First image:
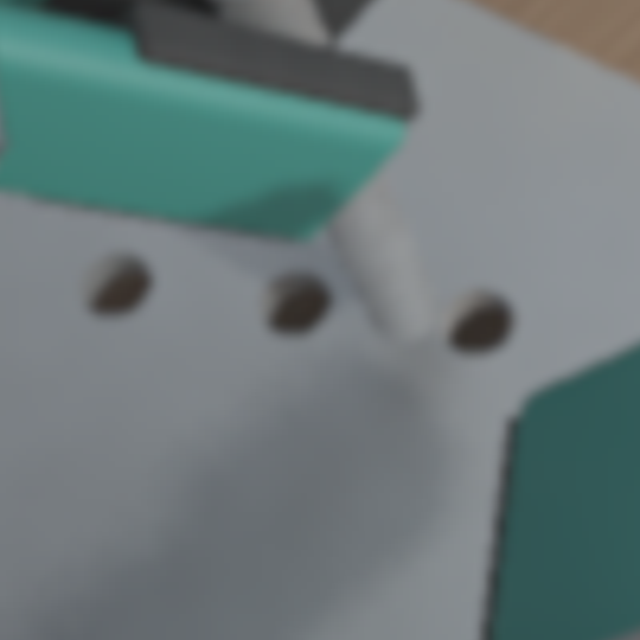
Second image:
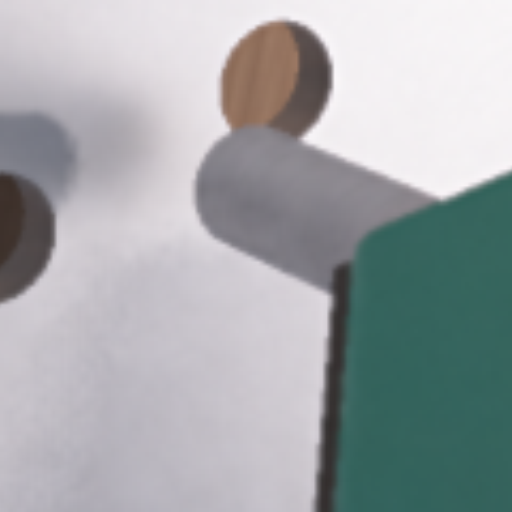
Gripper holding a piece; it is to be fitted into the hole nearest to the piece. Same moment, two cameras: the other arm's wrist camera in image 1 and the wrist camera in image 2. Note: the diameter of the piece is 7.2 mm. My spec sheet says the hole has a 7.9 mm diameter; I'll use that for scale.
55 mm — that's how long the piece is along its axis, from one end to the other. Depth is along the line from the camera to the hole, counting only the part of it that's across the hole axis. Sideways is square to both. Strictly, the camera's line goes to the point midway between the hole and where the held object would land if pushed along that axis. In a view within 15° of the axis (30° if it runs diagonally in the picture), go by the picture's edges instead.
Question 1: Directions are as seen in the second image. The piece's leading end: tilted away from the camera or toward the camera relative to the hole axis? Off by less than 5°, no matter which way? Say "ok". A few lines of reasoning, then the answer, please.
Leading end at [249, 186]
10 mm back along its center line: [334, 224]
If it were straight, that would be at [340, 229]
The difference has a component of 7.6 px toward the camera
At about 14.75 px/mm, that's 7.6 / 14.75 = 0.5 mm
Its back end leans asin(0.5 / 10) = 3° that way, so its leading end points away from the camera
Answer: ok
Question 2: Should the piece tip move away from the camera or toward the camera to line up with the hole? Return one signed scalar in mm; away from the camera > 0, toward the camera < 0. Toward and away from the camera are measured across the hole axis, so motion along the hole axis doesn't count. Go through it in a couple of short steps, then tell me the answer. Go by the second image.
The second image: leading end at [249, 186], hole at [276, 84]
The first image: leading end at [404, 311], hole at [477, 322]
Let g be the gap along the axis, d the offset away from the second image's camera, and s the offset downward in the second image
s ≈ 6.1 mm
In the second image it looks 0.9 mm out along the axis: 0.55 g + 0.83 d - 0.02 s = 0.9
In the first image it looks 3.7 mm out along the axis: 0.48 g - 0.86 d - 0.17 s = 3.7
Solving: g = 5.5 mm, d = -2.4 mm
Answer: 2.4
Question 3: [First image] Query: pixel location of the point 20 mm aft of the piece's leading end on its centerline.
[355, 203]
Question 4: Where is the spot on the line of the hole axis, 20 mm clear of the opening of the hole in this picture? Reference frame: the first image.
[439, 227]
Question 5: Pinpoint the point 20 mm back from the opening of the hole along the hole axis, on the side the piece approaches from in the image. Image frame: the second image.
[462, 163]
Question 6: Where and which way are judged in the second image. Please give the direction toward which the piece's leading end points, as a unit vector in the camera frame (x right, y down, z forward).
[-0.56, -0.23, 0.79]
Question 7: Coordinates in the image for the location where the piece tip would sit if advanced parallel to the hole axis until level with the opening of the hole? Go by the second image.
[202, 164]
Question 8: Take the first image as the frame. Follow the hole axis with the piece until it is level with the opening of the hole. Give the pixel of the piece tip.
[416, 335]
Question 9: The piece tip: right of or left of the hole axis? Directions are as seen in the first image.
left
